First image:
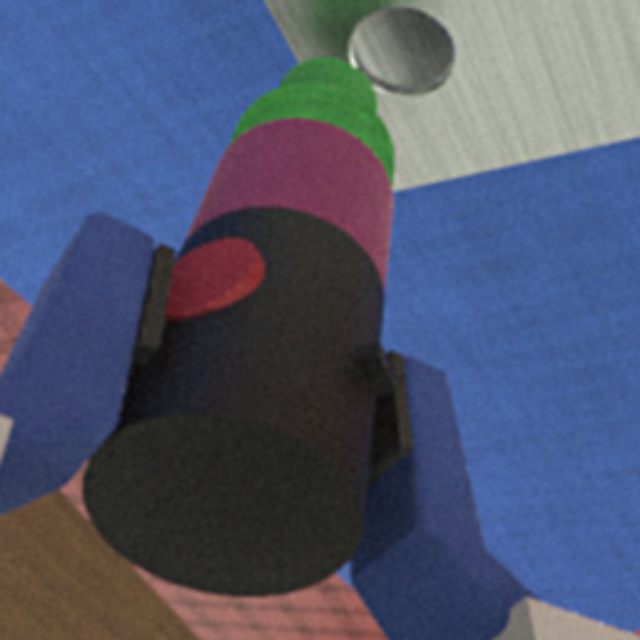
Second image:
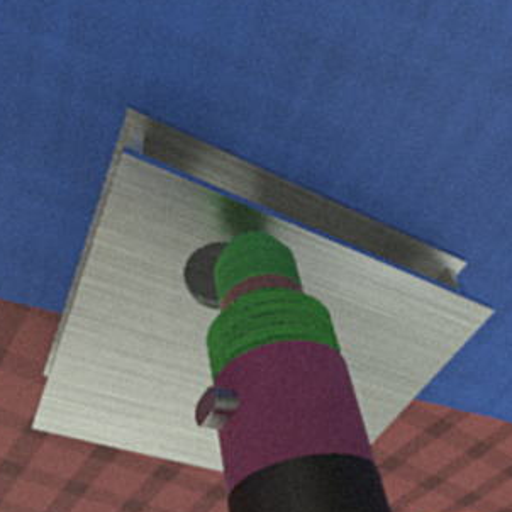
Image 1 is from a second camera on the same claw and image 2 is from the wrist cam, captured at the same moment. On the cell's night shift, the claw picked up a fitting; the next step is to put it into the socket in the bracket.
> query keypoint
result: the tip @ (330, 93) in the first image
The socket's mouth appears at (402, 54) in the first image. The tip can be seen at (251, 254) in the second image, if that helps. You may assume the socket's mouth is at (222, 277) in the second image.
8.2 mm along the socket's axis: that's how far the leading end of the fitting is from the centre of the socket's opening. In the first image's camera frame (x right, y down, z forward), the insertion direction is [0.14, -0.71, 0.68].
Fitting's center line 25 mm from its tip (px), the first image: (312, 161)
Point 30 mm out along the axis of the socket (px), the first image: (379, 160)
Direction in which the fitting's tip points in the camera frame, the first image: [0.07, -0.57, 0.82]
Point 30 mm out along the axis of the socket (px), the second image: (229, 356)
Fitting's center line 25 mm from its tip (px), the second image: (270, 340)
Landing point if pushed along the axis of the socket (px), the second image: (248, 235)
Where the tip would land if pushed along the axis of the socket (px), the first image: (337, 67)

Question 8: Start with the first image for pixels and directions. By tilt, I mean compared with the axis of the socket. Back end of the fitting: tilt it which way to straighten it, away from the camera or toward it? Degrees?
Away from the camera, 12°

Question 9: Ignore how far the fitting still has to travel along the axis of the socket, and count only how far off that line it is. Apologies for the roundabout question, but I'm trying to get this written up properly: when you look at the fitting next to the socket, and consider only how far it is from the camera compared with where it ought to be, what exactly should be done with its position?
Move it closer to the camera

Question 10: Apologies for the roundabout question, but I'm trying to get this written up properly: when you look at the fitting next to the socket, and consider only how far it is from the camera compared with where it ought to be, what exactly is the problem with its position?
It's too far from the camera

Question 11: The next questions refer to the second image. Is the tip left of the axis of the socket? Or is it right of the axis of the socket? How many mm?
Right, 7.6 mm
